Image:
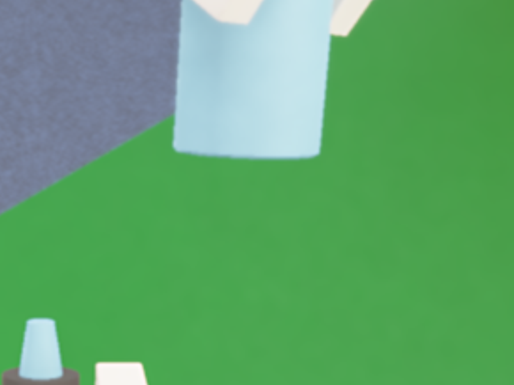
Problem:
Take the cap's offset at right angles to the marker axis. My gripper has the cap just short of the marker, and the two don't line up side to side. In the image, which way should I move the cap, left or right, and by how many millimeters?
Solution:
Left, 22 mm

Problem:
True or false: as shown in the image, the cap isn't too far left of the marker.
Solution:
True

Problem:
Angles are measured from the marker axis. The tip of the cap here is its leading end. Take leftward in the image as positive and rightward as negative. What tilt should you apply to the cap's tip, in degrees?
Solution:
-2°

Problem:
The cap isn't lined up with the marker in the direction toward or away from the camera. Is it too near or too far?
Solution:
Too near

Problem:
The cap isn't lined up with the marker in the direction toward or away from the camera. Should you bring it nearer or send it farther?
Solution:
Farther

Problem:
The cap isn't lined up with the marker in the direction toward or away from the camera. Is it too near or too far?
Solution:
Too near

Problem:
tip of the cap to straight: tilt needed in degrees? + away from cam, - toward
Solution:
-3°

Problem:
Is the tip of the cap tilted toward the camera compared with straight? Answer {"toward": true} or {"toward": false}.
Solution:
{"toward": false}
